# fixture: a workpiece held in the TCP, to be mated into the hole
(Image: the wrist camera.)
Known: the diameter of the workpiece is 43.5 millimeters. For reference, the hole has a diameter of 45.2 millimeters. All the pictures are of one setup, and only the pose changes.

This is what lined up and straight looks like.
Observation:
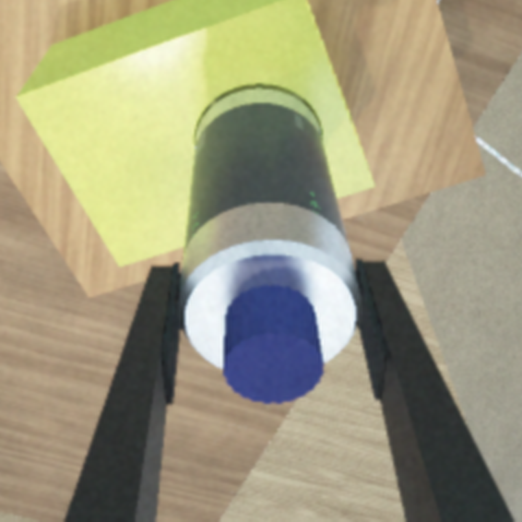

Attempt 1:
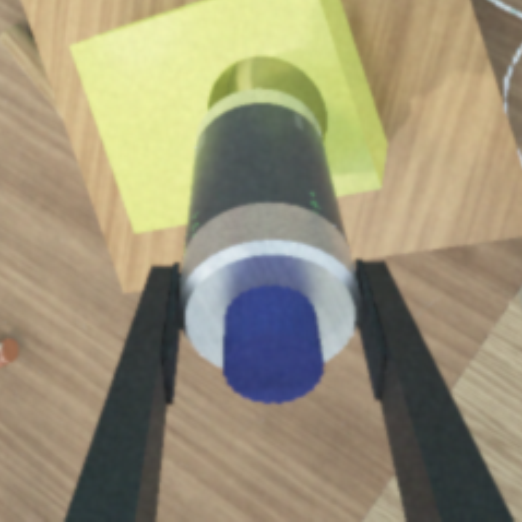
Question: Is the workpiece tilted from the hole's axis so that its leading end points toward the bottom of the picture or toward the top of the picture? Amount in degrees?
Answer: Up, 12.7°
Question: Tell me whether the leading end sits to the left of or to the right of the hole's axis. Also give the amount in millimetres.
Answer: 0.0 mm
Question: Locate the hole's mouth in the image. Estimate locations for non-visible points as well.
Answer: [265, 116]

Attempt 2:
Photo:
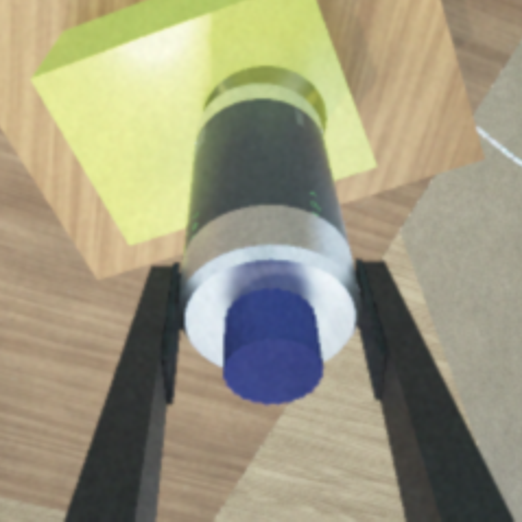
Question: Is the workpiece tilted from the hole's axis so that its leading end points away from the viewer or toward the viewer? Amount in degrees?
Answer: Toward, 2.5°
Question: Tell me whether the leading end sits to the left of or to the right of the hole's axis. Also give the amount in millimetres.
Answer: Left, 2.3 mm
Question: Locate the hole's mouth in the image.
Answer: [264, 121]

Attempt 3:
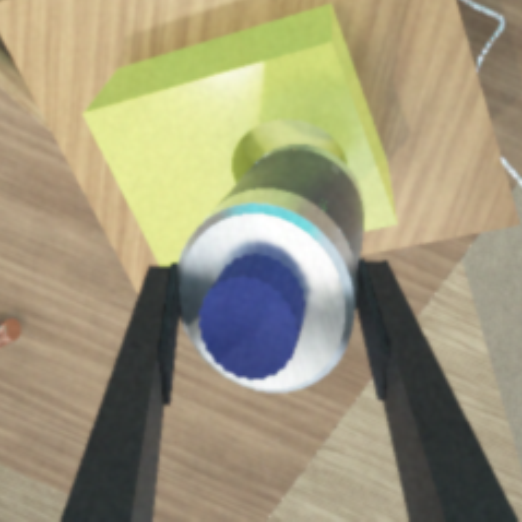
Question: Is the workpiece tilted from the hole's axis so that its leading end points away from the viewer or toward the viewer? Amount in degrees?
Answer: Away, 20.6°
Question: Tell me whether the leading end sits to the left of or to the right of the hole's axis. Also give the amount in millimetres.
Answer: Right, 5.9 mm
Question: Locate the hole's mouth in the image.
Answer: [289, 170]

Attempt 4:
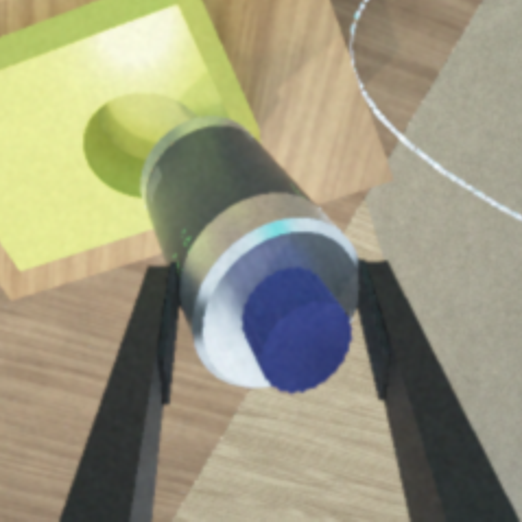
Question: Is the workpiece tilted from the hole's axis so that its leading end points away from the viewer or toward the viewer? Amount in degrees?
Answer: Away, 14.0°
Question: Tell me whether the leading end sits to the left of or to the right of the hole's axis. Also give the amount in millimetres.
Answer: Right, 20.8 mm
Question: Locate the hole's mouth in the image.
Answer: [146, 147]

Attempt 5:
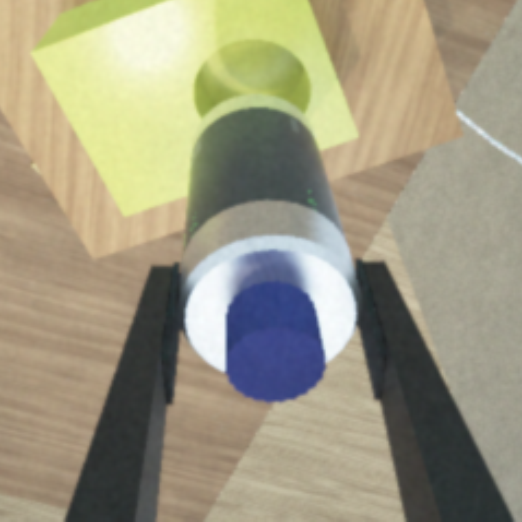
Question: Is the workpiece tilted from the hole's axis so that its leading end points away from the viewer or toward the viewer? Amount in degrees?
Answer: Away, 1.3°
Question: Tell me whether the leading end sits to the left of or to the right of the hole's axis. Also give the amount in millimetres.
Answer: Left, 0.8 mm
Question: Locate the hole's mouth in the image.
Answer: [252, 93]

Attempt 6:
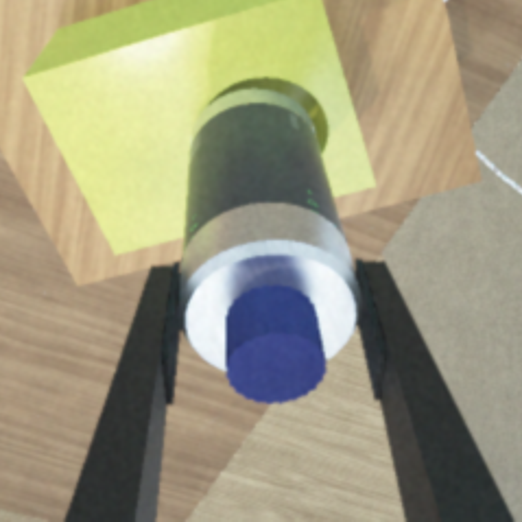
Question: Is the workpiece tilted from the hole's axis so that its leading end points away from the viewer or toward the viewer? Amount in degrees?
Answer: Toward, 0.1°
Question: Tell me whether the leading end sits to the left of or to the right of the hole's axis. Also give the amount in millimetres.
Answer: Left, 3.9 mm
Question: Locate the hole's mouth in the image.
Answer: [263, 134]

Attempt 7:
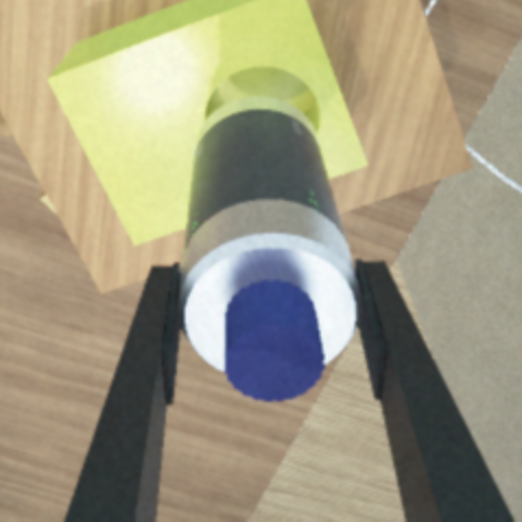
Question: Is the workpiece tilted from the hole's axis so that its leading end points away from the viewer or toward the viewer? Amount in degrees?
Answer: Toward, 1.9°
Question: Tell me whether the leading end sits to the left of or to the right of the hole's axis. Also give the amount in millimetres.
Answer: Left, 2.9 mm
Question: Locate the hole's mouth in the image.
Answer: [262, 120]
